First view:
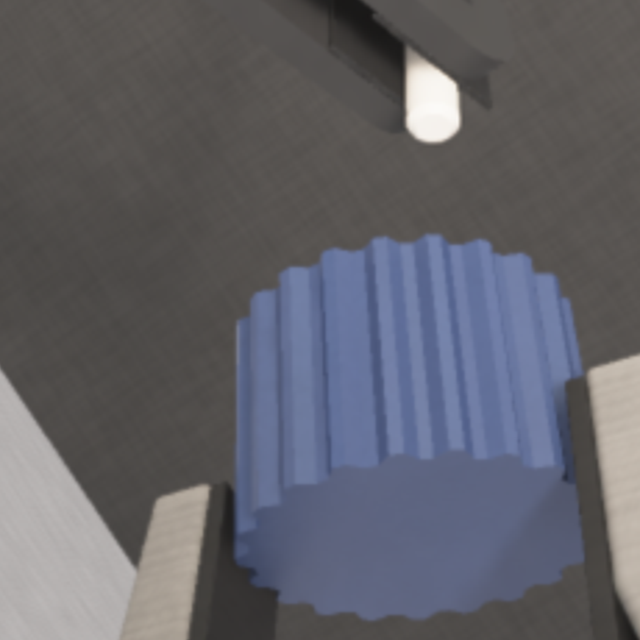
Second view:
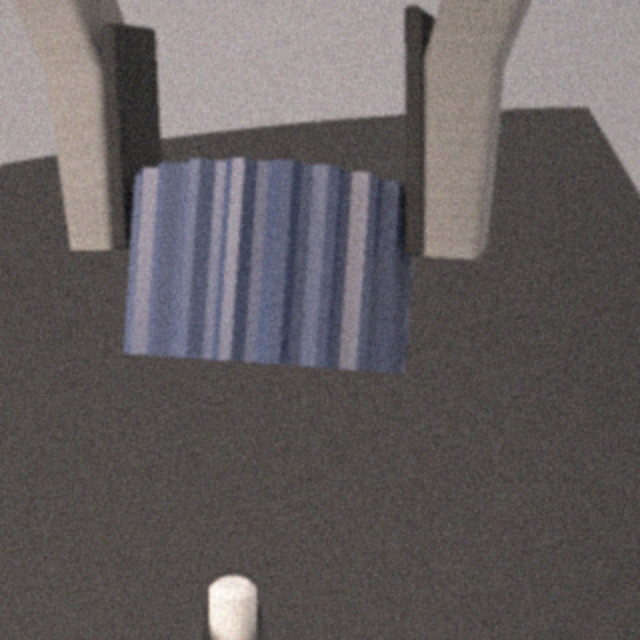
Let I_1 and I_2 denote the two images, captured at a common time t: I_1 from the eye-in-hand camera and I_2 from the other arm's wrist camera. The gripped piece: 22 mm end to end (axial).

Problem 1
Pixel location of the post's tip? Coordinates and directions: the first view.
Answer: (433, 127)
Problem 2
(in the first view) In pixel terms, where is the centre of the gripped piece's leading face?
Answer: (404, 333)
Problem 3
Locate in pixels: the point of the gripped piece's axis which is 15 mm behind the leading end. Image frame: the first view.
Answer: (416, 473)
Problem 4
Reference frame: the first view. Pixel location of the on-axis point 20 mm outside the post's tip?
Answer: (440, 252)
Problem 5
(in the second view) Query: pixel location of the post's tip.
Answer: (233, 582)
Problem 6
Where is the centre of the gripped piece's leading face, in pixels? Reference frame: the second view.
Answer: (264, 361)
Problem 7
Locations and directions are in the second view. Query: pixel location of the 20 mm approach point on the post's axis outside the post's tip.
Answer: (233, 435)
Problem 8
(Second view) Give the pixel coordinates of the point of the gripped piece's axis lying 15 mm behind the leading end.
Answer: (273, 239)
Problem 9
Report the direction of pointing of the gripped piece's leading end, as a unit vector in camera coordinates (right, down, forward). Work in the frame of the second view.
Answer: [-0.07, 0.98, 0.19]
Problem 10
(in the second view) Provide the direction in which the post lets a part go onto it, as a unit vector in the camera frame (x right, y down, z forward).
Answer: [0.00, 0.94, 0.35]
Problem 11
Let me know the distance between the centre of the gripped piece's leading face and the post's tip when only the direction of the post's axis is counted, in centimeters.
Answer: 2.98
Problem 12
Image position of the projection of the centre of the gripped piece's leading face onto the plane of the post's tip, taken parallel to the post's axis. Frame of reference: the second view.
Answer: (262, 588)
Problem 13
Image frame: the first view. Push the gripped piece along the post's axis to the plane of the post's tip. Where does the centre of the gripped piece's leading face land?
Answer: (399, 135)
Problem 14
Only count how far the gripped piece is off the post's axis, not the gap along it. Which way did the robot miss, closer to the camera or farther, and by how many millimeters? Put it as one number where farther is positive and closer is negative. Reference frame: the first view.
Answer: +1.1 mm
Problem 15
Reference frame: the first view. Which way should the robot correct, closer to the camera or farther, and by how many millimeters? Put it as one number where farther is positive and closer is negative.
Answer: -1.1 mm
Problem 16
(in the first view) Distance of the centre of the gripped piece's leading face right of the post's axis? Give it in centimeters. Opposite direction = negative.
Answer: -0.41
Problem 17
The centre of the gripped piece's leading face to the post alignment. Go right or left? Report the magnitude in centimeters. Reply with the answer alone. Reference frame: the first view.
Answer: 0.41 cm right
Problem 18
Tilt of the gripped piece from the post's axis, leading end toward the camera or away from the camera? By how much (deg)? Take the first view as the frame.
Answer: 10 degrees toward
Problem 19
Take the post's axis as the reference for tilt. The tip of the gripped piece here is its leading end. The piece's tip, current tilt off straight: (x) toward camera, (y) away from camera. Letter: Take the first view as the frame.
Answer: x
